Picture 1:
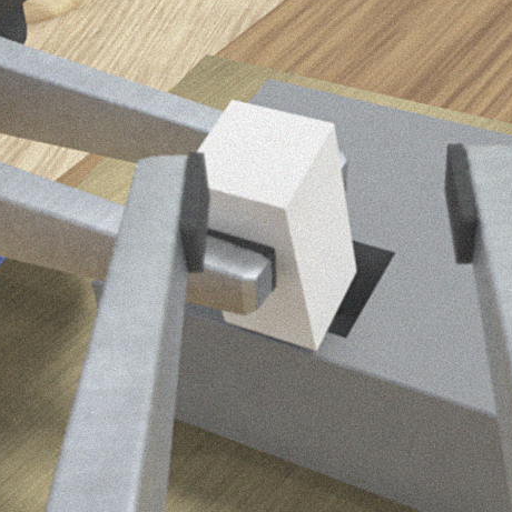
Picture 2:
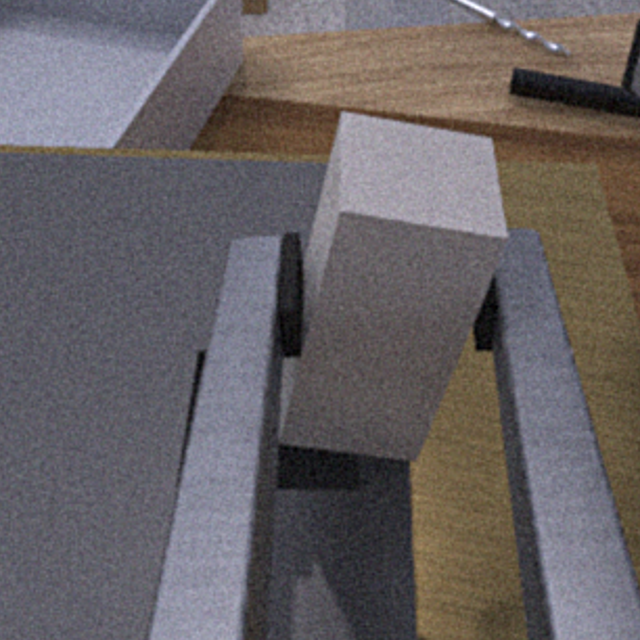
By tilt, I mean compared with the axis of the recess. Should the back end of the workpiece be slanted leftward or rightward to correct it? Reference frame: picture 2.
It should be slanted leftward.

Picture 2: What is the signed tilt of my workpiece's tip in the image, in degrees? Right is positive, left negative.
-10°

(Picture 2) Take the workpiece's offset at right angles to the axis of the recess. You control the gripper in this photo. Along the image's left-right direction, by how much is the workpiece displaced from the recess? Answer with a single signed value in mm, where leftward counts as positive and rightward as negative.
-9.7 mm

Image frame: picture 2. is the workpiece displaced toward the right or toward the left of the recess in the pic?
toward the right
